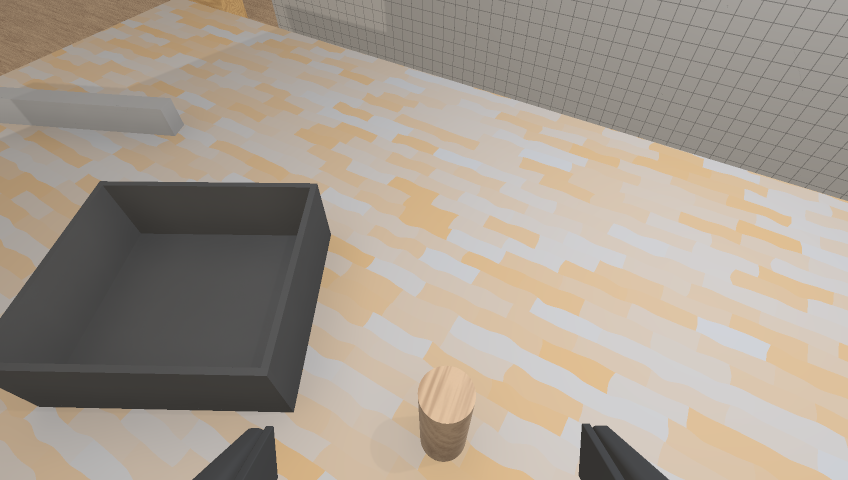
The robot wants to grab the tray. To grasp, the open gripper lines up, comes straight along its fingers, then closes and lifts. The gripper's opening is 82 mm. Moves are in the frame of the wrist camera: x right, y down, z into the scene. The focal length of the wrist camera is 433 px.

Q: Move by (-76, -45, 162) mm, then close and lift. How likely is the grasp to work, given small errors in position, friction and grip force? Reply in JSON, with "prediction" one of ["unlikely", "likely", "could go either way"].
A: {"prediction": "likely"}
